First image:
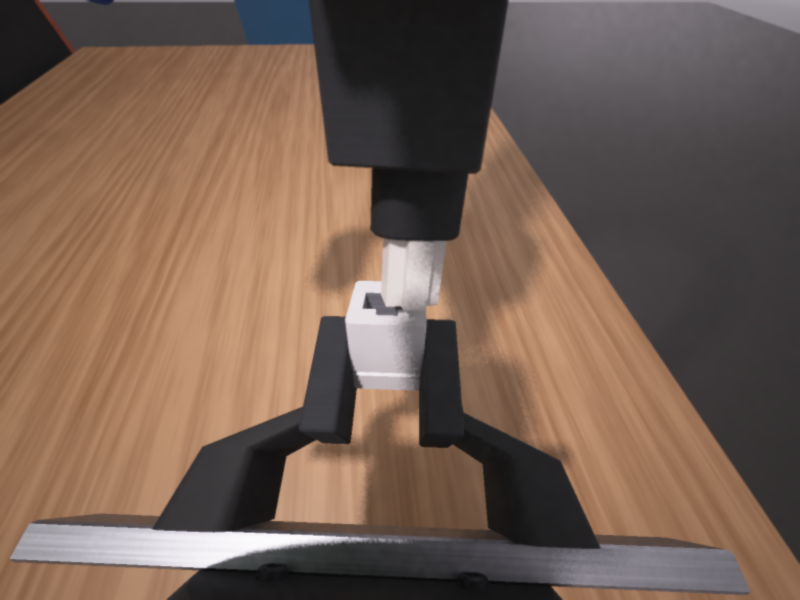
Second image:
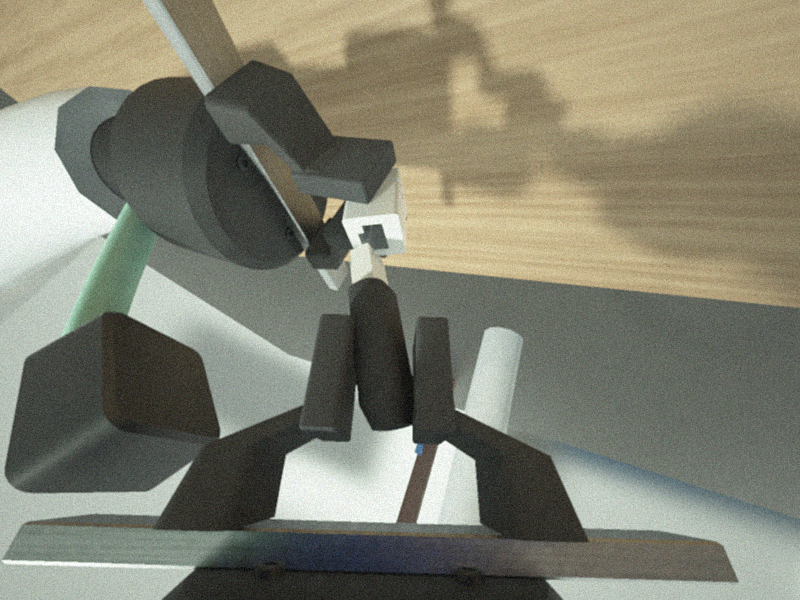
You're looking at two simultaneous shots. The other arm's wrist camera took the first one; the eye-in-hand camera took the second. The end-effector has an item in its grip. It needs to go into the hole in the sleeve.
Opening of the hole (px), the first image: [388, 301]
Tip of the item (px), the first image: [408, 300]
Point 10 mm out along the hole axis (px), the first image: [387, 265]
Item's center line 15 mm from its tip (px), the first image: [414, 234]
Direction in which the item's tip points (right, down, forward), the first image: [-0.07, 0.90, 0.43]
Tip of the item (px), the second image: [367, 255]
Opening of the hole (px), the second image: [375, 237]
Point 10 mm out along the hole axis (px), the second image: [373, 261]
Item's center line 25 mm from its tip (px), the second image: [377, 320]
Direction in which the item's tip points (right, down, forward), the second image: [-0.17, -0.85, 0.50]
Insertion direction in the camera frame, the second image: [0.02, -0.85, 0.52]
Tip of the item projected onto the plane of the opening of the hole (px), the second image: [368, 248]
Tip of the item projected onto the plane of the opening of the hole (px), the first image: [407, 311]
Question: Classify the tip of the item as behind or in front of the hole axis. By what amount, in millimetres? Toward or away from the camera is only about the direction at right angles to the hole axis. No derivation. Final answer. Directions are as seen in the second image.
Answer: Behind, 6 mm
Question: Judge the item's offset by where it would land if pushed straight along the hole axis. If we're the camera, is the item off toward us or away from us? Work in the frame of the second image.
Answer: away from us
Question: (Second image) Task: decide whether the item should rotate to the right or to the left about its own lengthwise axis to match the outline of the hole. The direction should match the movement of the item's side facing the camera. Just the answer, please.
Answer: Right
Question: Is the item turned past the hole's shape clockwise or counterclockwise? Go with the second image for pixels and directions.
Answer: counterclockwise
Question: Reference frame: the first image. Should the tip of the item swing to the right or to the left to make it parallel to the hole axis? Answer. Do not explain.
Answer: Right
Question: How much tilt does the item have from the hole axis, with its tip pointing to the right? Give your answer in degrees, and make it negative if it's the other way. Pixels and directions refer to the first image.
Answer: -3
